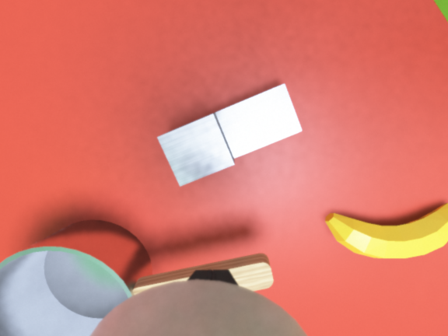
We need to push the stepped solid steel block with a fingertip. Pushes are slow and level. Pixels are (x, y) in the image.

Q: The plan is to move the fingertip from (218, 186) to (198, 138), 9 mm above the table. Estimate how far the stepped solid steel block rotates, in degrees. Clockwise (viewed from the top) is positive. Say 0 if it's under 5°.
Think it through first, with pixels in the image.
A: In the image, it goes mostly up.
The center of mass is at (220, 137).
The push's line passes left of the center of mass.
Pushing up, left of the center of mass, turns it clockwise.
Answer: 28
